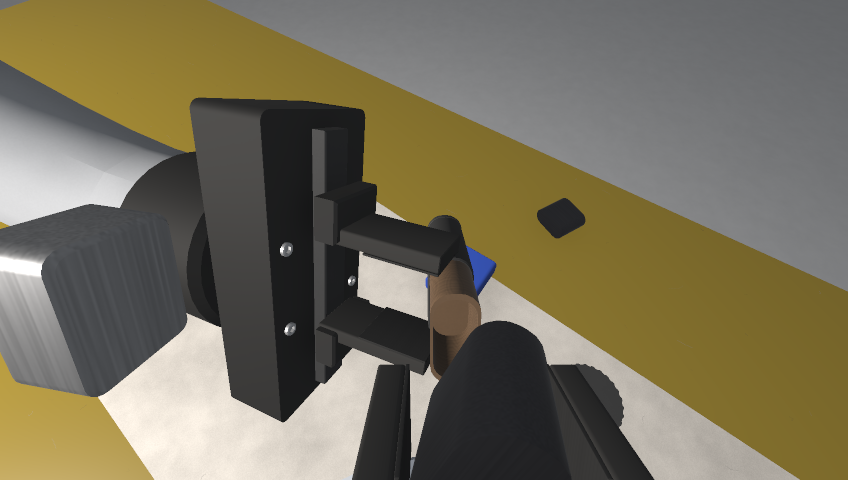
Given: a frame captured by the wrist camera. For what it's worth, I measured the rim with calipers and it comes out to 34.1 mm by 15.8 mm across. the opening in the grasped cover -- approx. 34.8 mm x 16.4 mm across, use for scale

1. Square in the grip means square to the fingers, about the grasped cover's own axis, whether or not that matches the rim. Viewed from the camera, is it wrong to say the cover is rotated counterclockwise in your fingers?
Yes

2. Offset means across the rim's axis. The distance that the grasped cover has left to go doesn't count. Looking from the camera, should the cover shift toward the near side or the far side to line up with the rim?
Far side

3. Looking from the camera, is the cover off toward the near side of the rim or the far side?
Near side

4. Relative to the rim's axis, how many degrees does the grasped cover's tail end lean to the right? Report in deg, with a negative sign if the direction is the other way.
-10

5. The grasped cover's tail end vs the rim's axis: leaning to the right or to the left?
left

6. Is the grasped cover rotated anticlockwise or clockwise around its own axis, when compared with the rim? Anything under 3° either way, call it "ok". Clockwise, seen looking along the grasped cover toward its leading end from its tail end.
clockwise

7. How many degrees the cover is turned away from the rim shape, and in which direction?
26° clockwise

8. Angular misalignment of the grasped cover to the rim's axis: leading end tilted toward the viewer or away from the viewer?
away

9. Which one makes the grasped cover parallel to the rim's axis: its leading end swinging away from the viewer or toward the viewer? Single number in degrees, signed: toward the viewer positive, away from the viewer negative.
5

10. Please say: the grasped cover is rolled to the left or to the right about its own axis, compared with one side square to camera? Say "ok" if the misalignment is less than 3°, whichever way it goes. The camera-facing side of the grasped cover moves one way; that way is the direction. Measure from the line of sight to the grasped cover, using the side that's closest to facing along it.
right

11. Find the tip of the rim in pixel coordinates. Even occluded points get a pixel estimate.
(455, 341)

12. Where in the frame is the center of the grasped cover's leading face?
(484, 380)

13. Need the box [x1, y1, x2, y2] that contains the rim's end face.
[430, 293, 481, 383]

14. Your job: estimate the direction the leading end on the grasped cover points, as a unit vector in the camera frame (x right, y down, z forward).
[0.20, -0.29, 0.93]

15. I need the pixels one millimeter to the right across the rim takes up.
3.2

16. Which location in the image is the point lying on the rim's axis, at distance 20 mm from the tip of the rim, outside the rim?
(460, 388)

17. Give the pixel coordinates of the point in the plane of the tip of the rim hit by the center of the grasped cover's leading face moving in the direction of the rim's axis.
(474, 335)

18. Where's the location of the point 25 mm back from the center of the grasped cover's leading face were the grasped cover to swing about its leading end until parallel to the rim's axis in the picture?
(504, 475)

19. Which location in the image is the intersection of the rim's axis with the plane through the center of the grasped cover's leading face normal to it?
(460, 387)
